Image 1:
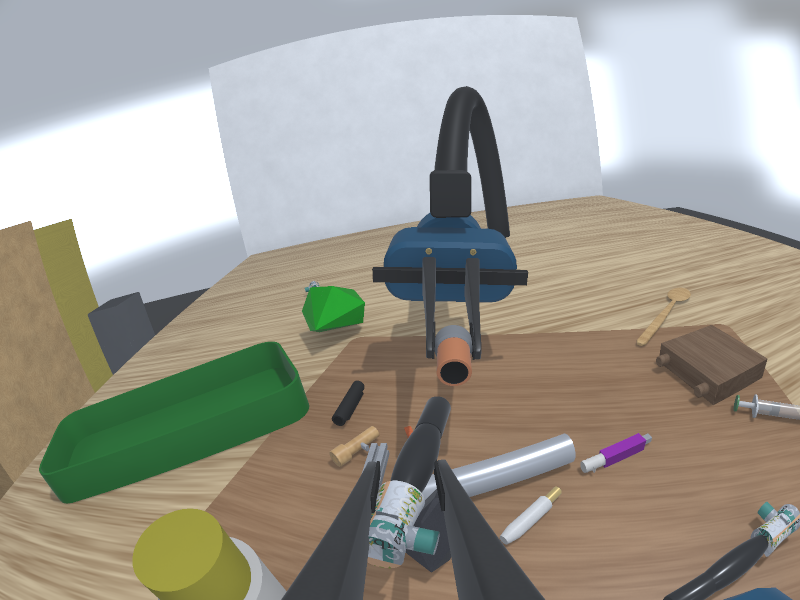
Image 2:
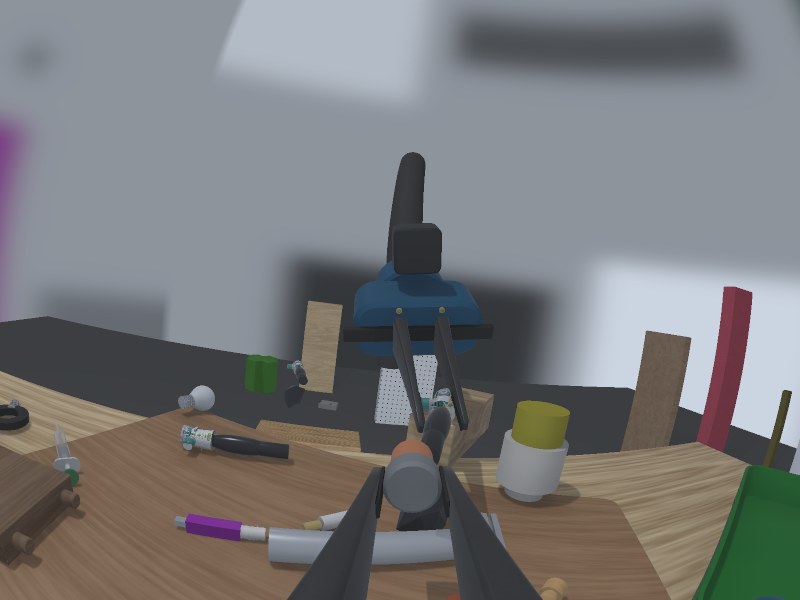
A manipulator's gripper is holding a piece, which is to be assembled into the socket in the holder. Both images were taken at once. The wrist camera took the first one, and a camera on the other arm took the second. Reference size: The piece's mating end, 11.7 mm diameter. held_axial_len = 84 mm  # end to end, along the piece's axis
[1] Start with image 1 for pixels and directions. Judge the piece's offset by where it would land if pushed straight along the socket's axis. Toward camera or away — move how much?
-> 6.2 mm toward the camera.
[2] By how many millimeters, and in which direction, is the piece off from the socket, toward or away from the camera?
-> 6.2 mm away from the camera
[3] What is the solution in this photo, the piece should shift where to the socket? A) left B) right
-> B
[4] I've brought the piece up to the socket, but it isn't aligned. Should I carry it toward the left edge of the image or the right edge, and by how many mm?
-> The right edge, 7.4 mm
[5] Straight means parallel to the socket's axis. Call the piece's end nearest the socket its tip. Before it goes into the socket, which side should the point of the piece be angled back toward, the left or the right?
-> It should be angled back toward the left.
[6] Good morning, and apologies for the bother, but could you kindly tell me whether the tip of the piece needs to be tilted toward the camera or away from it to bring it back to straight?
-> Toward
